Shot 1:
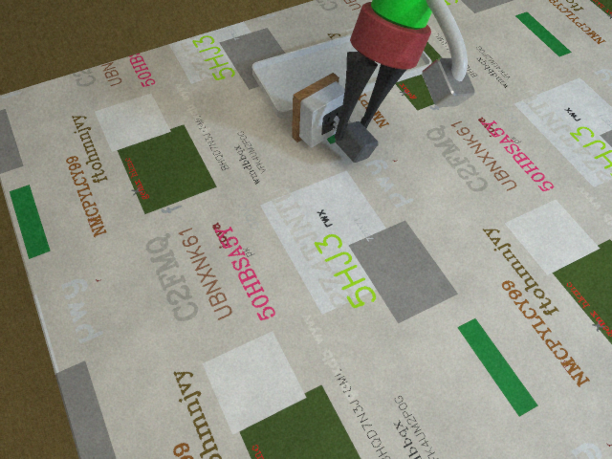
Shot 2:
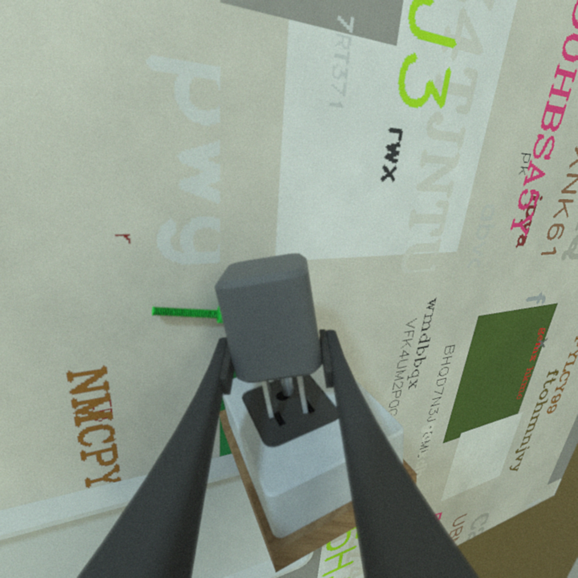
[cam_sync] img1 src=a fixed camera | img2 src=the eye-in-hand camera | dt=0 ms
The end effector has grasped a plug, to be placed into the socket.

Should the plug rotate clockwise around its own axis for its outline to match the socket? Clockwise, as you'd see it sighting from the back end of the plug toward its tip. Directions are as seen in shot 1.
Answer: no
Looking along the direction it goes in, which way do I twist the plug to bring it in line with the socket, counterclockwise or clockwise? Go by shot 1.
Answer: Twist it 23.6° counterclockwise.
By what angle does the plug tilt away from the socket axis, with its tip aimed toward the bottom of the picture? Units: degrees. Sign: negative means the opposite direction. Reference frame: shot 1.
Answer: -4.1
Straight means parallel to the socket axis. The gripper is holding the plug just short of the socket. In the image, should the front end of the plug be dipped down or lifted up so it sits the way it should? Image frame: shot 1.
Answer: down
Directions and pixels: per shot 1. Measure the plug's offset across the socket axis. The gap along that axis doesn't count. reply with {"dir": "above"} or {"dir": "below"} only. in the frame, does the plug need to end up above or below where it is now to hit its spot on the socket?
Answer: {"dir": "below"}
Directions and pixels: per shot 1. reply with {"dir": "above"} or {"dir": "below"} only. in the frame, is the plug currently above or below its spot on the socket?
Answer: {"dir": "above"}
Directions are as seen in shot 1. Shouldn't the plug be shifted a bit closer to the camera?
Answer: No
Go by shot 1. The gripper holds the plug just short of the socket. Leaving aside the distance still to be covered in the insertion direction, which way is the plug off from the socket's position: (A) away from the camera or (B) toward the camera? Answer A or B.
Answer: B
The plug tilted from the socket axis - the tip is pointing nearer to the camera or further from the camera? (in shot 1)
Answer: nearer
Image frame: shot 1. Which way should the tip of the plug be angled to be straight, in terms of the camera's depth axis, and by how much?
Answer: Away from the camera, 6.3°
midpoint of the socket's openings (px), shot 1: (332, 120)
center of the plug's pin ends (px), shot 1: (336, 119)
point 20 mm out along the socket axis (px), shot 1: (343, 130)
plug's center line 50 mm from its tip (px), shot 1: (363, 149)
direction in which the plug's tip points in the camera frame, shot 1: [-0.61, -0.74, 0.28]
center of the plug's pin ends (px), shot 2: (288, 402)
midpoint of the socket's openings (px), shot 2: (288, 404)
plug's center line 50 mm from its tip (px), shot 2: (265, 281)
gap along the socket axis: 4.9 mm
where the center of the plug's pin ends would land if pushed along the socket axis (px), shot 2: (290, 411)
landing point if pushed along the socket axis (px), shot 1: (333, 117)
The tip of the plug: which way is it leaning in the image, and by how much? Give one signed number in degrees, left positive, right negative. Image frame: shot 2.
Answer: -2.4°
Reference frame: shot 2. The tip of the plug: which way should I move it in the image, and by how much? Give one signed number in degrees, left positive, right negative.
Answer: 2.4°
